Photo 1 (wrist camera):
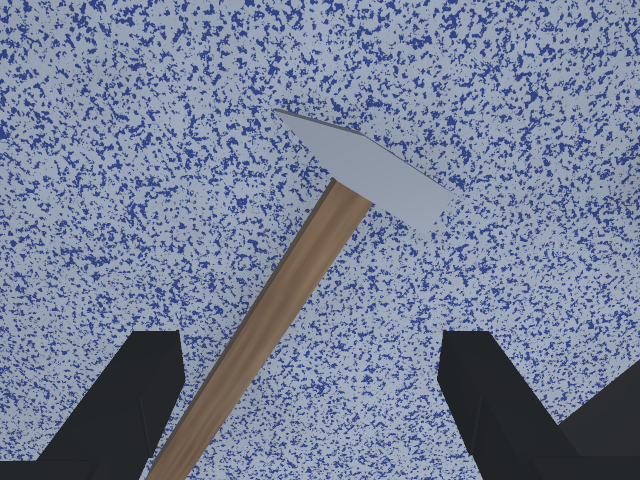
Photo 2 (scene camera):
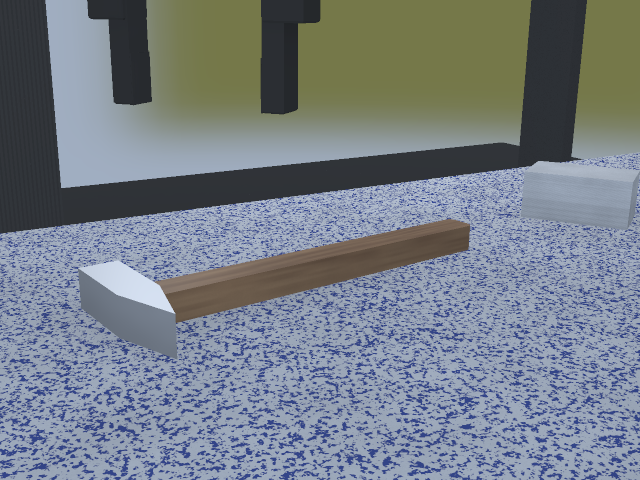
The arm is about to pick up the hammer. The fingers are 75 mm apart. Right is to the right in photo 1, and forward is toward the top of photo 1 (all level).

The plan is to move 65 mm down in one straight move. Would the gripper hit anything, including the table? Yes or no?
No

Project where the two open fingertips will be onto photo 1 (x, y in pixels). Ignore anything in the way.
(227, 264) and (396, 264)

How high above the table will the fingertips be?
49 mm

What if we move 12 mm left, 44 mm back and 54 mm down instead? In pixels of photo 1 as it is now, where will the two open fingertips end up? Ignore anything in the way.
(203, 363) and (368, 363)

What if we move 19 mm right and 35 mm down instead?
(261, 297) and (461, 297)

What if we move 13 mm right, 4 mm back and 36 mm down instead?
(247, 304) and (444, 304)

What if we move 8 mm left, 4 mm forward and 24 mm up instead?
(116, 403) and (438, 402)

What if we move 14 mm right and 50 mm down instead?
(254, 279) and (437, 279)

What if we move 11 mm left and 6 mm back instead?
(146, 372) and (400, 371)

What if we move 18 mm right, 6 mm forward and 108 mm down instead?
(276, 221) and (415, 222)

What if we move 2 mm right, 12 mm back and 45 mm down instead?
(224, 310) and (408, 310)
